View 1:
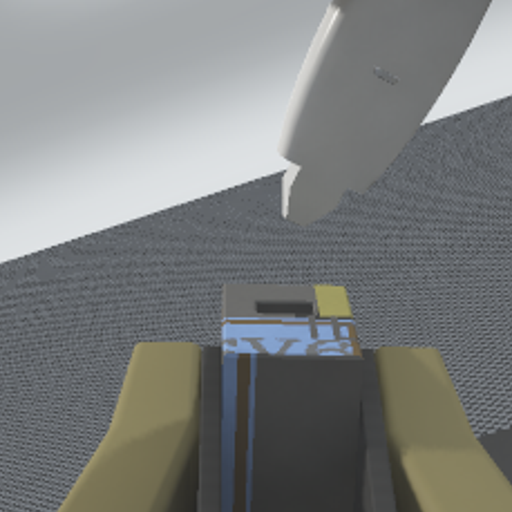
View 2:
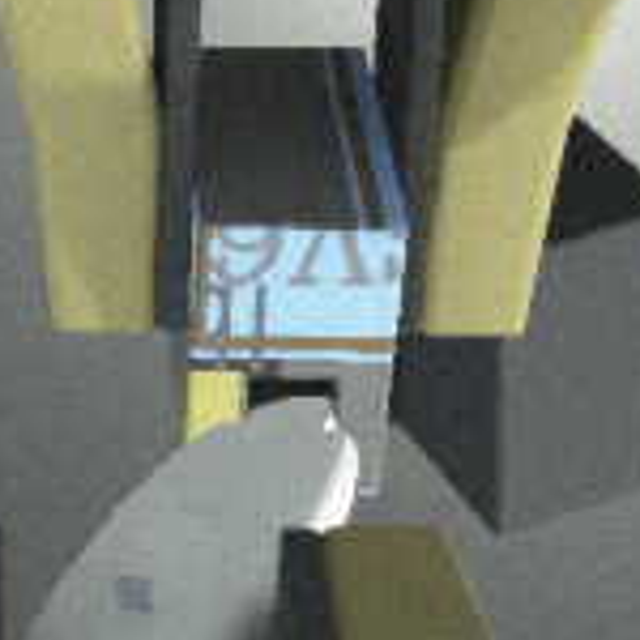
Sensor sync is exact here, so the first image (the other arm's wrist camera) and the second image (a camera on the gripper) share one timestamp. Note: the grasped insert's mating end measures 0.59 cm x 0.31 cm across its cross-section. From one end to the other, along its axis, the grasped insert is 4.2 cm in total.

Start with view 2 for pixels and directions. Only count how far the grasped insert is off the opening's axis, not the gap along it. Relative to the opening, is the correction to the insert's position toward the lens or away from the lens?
Away from the lens
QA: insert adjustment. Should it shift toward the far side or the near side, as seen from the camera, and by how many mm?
Far side, 7.8 mm
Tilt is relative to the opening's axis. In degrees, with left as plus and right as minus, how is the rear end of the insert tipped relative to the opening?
+26°
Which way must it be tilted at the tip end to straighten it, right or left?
left
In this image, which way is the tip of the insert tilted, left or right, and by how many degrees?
Right, 26 degrees
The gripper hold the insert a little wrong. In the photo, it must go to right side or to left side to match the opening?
Left side
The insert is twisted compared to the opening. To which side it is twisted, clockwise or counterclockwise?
Counterclockwise
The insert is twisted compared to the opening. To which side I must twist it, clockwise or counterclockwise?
Clockwise
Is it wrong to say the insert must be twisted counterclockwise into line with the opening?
Yes
